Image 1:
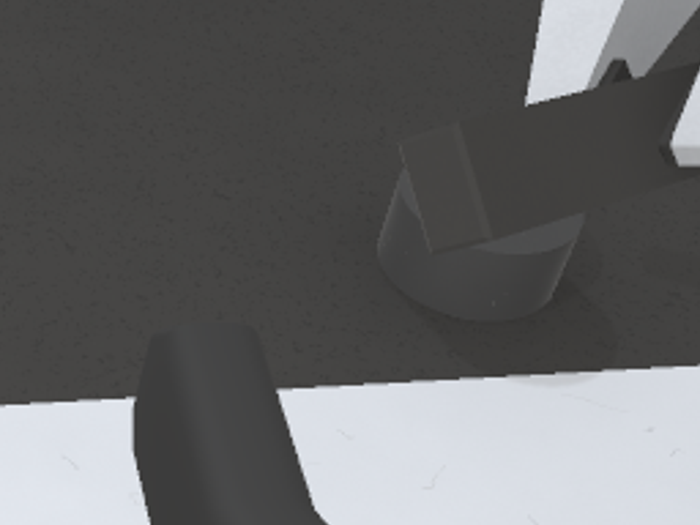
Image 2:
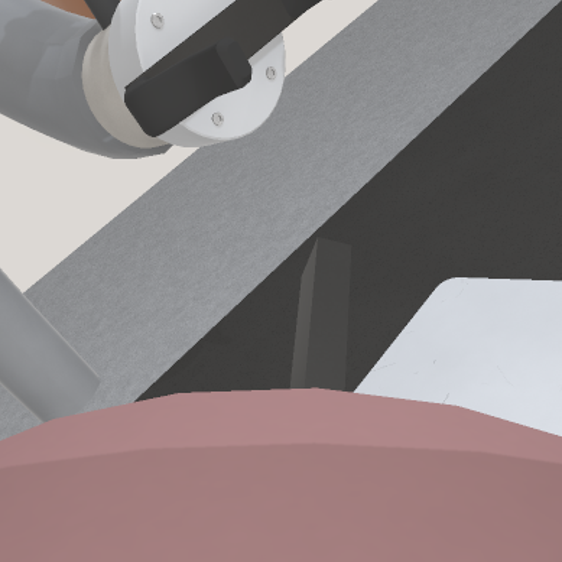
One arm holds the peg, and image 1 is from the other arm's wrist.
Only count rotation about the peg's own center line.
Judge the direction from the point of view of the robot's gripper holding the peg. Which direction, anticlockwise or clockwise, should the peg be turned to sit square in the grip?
Anticlockwise

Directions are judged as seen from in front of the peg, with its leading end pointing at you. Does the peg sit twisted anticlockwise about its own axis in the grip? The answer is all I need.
Yes
